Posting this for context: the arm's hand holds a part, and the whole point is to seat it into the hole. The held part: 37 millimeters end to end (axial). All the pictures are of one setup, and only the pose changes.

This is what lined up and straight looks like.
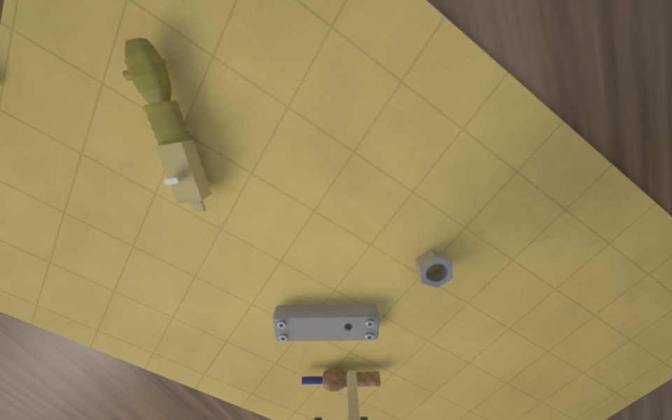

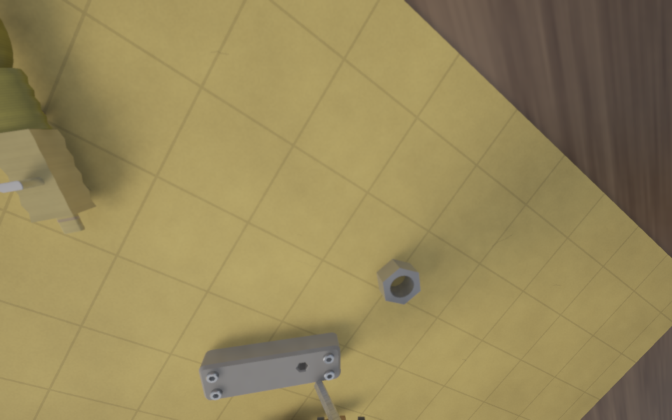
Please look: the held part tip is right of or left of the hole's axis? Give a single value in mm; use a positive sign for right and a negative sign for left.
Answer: 6.2

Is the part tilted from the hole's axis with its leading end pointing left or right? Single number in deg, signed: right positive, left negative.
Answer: -15.5

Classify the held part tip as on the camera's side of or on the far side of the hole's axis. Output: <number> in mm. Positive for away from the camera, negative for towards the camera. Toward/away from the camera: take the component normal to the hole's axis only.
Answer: 10.1
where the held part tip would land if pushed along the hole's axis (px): (318, 382)

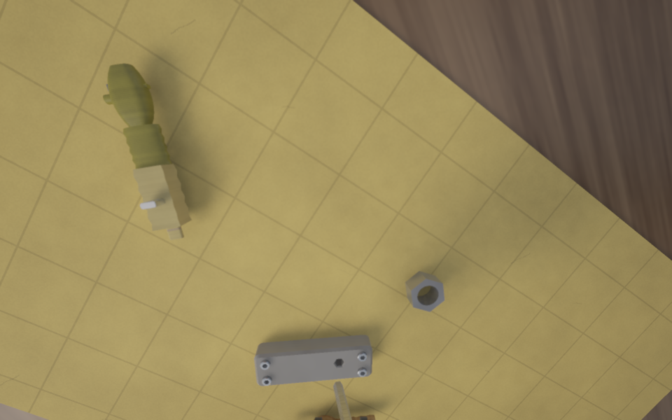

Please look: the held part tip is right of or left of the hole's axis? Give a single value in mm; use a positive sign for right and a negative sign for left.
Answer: -2.0

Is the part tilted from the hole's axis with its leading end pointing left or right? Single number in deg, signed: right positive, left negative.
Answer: -6.2

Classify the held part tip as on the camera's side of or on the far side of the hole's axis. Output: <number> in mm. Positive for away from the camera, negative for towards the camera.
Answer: -0.3
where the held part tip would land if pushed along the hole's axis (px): (335, 363)

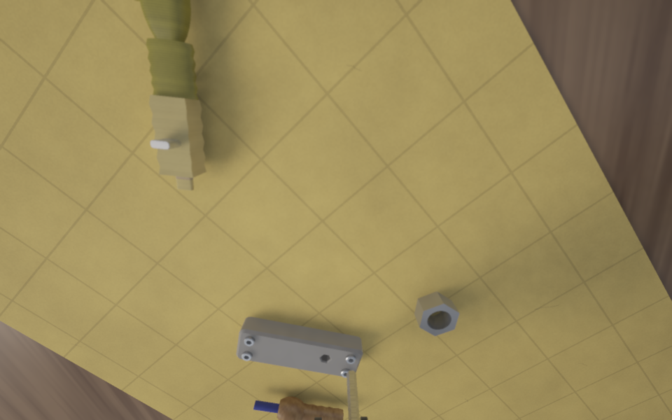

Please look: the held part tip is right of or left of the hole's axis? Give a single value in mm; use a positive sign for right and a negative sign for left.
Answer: 11.8

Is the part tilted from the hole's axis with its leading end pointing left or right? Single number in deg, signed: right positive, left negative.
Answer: 0.0

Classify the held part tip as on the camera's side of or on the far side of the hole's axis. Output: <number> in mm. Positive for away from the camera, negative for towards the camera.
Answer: 0.9
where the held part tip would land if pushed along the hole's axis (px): (350, 360)

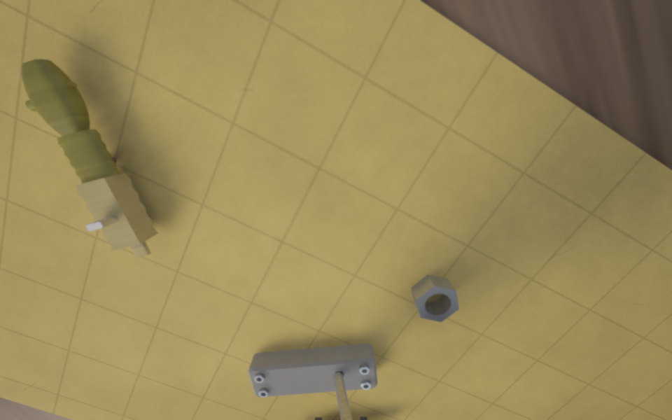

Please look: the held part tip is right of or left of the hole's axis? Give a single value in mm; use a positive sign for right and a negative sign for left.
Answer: -0.9

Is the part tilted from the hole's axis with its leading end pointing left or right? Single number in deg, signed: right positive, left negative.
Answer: -10.3

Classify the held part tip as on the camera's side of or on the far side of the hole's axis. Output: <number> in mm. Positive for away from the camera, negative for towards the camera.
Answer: -1.2
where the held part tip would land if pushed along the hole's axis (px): (337, 373)

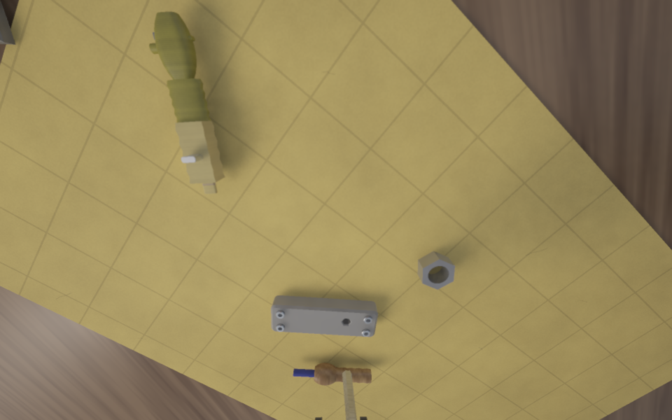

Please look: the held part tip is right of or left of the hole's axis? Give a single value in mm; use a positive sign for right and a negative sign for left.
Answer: -1.0

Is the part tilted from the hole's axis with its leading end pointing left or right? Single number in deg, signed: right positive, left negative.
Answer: -3.1

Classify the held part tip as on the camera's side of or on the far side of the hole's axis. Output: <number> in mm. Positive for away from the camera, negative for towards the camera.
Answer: 1.8
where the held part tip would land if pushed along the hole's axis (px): (344, 324)

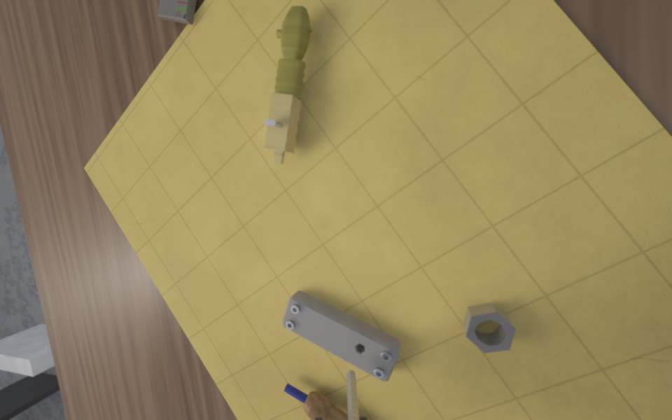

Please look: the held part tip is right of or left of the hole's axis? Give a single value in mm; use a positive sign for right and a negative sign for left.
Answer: -0.7

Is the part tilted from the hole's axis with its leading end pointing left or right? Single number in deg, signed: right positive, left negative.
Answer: -20.5

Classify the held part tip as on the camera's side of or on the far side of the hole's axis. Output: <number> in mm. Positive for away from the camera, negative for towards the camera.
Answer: 7.8
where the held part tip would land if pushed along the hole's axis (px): (354, 362)

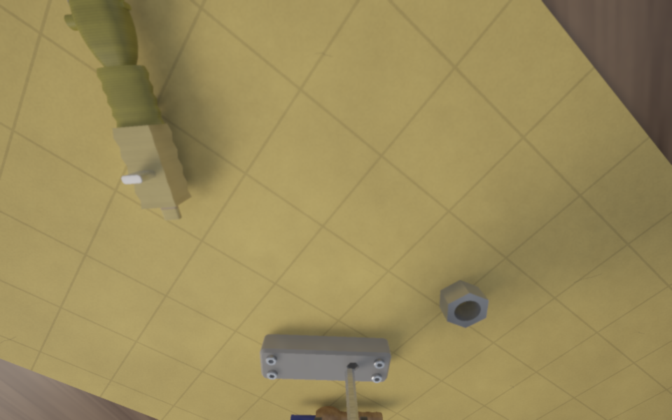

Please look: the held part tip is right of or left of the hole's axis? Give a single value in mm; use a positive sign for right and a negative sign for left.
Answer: -1.7

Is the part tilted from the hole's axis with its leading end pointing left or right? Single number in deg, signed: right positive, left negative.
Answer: -0.9

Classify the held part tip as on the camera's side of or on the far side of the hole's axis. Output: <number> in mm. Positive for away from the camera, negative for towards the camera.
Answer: 1.1
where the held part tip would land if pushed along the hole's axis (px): (349, 368)
